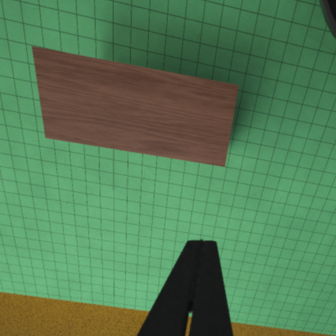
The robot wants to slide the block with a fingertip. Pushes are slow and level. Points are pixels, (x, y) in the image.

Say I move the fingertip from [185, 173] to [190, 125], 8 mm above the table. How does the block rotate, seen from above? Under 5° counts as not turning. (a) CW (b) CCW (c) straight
b

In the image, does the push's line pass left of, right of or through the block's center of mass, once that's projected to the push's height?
Right of it

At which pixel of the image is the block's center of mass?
[154, 113]

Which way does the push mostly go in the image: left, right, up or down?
up
